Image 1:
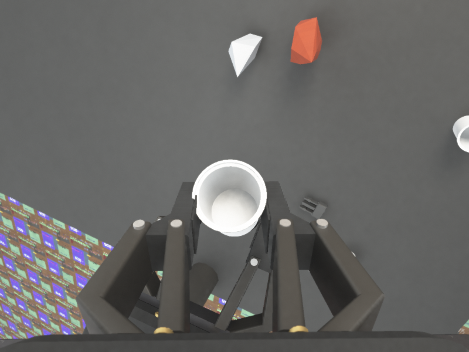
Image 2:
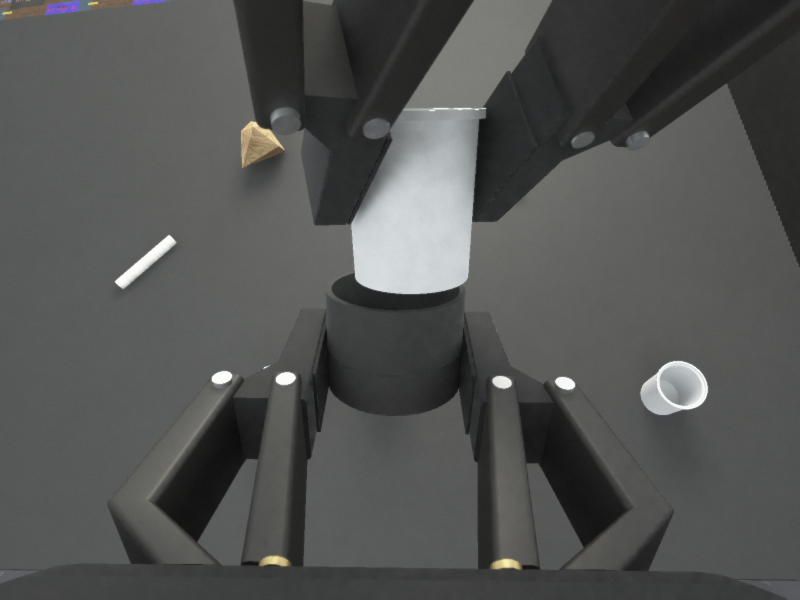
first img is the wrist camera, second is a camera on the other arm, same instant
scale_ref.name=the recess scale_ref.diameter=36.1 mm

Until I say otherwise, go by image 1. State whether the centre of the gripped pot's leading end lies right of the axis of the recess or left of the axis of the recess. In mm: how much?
Right, 0.4 mm
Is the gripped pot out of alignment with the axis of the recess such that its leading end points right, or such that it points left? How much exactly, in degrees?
Right, 1.8°
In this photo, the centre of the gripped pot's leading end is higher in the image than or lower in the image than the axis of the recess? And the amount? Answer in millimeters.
Lower, 9.5 mm
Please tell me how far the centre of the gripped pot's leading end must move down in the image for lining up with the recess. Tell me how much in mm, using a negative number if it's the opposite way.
-9.5
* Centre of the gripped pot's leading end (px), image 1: (234, 211)
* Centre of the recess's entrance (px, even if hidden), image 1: (234, 198)
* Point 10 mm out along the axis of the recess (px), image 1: (233, 194)
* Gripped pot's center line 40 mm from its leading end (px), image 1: (229, 195)
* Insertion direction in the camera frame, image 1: [0.03, 0.30, 0.95]
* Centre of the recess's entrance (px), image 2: (395, 287)
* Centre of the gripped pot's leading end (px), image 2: (411, 274)
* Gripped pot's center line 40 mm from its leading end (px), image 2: (411, 113)
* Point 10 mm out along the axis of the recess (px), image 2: (396, 252)
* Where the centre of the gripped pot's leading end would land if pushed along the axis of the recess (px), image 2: (410, 297)
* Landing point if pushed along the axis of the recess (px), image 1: (235, 213)
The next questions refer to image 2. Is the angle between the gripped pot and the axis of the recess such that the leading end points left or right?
Right
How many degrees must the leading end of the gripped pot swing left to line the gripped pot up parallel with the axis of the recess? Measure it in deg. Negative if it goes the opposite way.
1.7
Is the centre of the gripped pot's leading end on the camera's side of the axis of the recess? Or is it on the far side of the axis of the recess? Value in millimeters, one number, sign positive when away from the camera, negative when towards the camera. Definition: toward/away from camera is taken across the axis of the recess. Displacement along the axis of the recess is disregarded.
-8.6
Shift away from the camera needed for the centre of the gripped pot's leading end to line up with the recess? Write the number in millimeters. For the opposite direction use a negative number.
8.6
